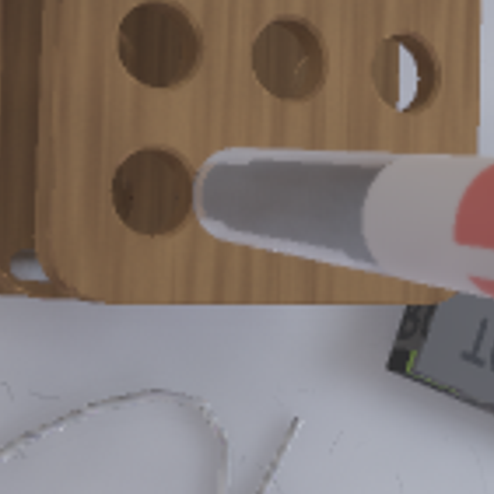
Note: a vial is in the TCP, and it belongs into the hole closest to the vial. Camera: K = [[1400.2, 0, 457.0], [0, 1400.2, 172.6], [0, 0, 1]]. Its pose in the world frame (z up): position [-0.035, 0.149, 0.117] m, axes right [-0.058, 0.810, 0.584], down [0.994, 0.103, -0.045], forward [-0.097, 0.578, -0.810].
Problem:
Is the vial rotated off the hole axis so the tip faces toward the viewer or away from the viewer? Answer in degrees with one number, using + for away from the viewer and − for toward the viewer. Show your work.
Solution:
Tip at (235, 194)
50 mm back along its center line: (408, 216)
If it were straight, that would be at (458, 178)
The difference has a component of 49.8 px toward the viewer
At about 8.15 px/mm, that's 49.8 / 8.15 = 6.1 mm
Its back end leans asin(6.1 / 50) = 7° that way, so its tip points away from the viewer
Answer: 7
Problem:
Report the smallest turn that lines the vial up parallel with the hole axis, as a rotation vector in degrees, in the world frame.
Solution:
[-6, -5, 0]
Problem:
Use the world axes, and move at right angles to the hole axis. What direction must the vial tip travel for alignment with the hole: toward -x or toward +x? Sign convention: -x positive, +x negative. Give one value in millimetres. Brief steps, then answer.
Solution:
Move toward the bottom of the picture ≈ -1.2 mm, along [0.99, 0.17, 0.00]
Move away from the viewer ≈ 2.2 mm, along [-0.17, 0.99, 0.00]
x: -1.2 × 0.99 + 2.2 × -0.17 = -1.6 mm
Answer: 1.6
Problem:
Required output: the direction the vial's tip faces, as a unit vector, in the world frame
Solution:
[-0.09, 0.11, -0.99]
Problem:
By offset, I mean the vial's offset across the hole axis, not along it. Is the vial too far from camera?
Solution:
No
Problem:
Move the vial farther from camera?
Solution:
Yes
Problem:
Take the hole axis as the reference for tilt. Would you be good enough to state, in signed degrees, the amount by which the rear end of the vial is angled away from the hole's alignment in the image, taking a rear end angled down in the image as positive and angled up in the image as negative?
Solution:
+4°
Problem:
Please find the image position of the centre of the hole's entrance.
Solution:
(154, 191)
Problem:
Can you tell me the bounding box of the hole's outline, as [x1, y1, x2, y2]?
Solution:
[113, 148, 195, 235]
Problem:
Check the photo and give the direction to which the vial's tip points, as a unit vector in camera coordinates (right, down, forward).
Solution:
[-0.48, -0.03, 0.87]
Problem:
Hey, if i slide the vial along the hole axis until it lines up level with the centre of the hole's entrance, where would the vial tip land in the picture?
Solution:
(142, 201)
